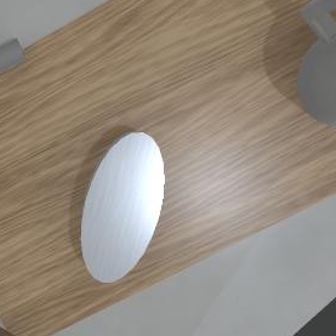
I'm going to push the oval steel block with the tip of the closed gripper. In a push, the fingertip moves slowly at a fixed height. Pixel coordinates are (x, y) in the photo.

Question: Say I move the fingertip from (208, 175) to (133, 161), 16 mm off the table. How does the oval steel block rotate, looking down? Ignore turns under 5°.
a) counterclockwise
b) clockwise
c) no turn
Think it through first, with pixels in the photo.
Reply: In the photo, it goes mostly left.
The center of mass is at (120, 206).
The push's line passes above the center of mass.
Pushing left, above the center of mass, turns it counterclockwise.
Answer: a
